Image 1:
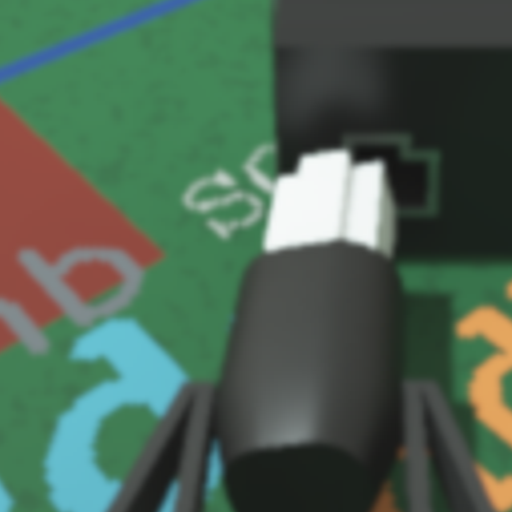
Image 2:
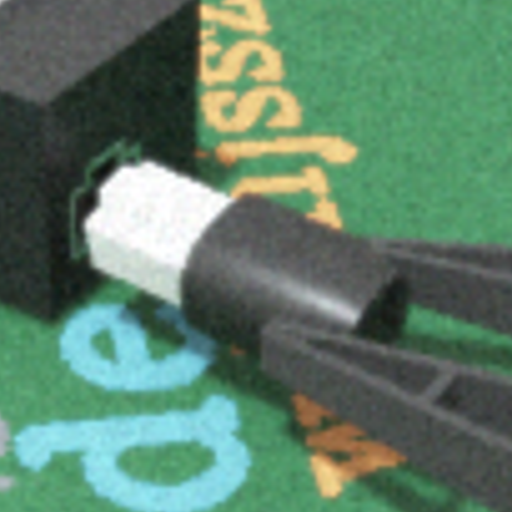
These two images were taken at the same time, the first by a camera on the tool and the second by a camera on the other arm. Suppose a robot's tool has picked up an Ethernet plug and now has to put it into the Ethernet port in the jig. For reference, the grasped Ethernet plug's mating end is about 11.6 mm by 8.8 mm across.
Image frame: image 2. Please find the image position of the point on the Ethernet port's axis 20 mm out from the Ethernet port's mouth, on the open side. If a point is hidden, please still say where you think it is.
(245, 256)

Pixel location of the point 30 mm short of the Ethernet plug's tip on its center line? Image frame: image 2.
(327, 307)

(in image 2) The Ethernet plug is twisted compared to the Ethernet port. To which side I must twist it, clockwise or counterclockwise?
Clockwise

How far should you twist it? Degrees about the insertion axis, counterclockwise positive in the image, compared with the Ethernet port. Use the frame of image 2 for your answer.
-14

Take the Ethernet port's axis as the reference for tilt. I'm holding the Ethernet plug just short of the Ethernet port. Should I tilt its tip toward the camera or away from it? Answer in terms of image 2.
Toward the camera.

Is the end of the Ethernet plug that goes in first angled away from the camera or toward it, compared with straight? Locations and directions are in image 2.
away

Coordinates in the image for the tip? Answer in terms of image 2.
(118, 213)

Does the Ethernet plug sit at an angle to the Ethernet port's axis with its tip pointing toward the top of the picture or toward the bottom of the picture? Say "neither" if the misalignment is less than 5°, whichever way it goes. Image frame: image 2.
neither

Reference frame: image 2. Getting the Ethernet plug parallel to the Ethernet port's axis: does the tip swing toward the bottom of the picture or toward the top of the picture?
down

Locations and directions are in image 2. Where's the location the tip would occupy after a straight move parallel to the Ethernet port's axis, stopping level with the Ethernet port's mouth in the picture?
(83, 200)

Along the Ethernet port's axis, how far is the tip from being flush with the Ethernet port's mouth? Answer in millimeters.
5.0 mm

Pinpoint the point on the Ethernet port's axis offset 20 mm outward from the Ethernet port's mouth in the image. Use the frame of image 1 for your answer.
(379, 314)

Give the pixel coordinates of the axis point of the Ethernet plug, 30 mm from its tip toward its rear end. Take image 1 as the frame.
(307, 421)

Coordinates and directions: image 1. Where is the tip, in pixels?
(337, 193)

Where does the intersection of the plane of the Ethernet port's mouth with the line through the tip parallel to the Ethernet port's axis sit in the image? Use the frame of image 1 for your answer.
(337, 164)

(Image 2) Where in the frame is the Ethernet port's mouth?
(105, 202)

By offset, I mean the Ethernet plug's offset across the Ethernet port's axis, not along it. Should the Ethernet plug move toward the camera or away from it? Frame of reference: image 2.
away

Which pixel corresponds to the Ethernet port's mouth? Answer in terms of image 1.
(376, 183)

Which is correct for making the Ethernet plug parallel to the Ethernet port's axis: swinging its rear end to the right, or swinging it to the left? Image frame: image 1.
right

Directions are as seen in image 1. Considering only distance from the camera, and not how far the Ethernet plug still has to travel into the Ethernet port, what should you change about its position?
Move it farther from the camera

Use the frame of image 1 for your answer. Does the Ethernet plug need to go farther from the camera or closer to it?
Farther from the camera, by 2.6 mm.
